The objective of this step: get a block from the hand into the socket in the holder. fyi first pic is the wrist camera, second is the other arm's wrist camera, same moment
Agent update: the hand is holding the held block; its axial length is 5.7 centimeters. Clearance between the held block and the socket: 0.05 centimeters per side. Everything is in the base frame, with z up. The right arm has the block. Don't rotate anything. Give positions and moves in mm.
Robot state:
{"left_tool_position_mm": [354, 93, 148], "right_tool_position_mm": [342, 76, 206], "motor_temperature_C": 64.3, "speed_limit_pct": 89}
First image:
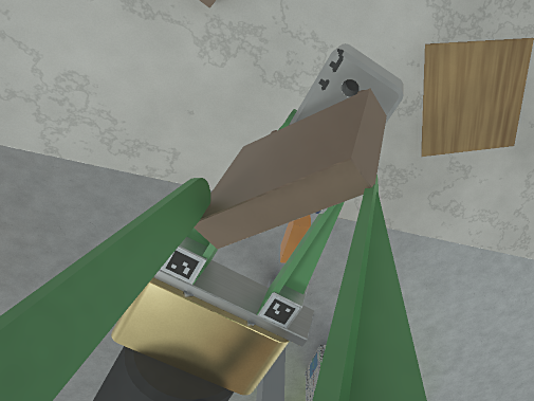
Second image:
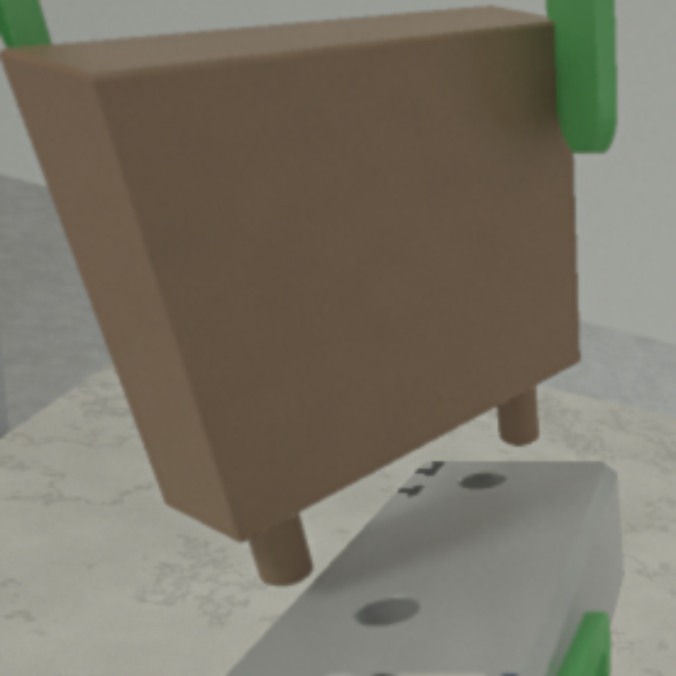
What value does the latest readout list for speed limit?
89%

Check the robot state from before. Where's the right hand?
[342, 76, 206]
